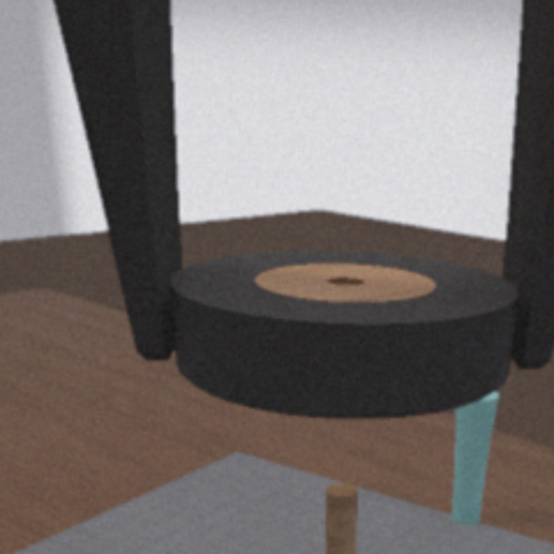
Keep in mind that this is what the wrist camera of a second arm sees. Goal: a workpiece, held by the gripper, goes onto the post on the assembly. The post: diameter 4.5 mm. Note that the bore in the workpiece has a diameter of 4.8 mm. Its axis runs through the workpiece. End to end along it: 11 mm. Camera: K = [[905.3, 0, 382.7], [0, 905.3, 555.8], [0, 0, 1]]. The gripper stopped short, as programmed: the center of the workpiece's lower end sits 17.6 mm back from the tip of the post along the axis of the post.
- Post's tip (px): [341, 489]
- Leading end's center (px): [344, 365]
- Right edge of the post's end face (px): [357, 490]
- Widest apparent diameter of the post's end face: 32 px
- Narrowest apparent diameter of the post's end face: 13 px
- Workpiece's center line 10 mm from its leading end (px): [345, 287]
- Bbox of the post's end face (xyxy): [325, 483, 357, 496]
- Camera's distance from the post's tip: 12.7 cm
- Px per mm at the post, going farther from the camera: 2.9
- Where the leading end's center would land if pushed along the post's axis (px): [341, 489]
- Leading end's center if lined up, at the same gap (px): [344, 365]
